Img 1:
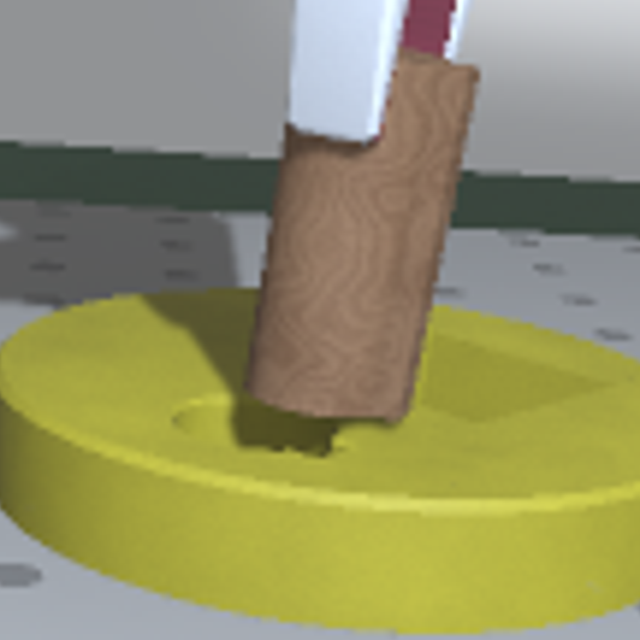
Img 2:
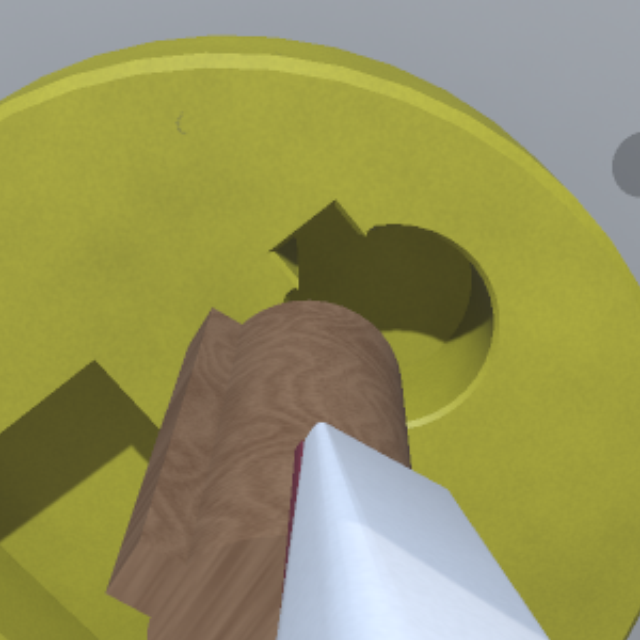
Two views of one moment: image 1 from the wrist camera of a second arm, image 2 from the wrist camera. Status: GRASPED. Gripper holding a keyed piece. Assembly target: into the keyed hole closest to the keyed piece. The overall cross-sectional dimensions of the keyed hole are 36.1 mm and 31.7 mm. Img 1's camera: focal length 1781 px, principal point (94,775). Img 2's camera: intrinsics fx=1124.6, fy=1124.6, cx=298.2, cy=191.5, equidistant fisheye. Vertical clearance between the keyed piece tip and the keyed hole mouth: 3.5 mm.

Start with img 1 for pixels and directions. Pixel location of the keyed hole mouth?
(255,422)
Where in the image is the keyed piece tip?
(314,395)
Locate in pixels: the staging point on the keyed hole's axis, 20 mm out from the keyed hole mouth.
(266,318)
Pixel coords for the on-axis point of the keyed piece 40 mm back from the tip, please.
(352,184)
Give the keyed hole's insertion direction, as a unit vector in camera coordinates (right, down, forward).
[-0.06, 0.87, 0.48]
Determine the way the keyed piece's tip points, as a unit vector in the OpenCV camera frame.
[-0.12, 0.87, 0.47]
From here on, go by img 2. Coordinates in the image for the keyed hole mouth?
(390,331)
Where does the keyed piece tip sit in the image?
(307,388)
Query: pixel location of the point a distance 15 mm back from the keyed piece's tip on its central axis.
(304,433)
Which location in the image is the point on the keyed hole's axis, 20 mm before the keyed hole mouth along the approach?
(404,385)
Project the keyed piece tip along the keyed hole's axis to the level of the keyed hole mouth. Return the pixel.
(307,378)
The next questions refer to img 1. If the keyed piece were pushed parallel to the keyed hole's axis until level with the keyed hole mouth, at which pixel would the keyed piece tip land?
(312,412)
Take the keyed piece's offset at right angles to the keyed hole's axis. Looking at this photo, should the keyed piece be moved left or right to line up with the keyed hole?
It should be moved left.
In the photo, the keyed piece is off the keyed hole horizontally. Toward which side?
The right side
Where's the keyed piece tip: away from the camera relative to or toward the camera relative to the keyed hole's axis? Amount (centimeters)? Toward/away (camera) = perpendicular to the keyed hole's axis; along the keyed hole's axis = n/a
away, 0.98 cm
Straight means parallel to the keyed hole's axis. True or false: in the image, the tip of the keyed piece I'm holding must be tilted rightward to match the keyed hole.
True
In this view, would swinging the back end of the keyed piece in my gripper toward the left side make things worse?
No
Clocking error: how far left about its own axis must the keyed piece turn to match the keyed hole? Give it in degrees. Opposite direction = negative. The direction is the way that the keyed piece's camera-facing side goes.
20
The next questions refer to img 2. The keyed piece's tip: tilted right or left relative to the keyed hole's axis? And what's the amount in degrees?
right, 3°
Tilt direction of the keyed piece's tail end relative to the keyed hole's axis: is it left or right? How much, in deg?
left, 3°
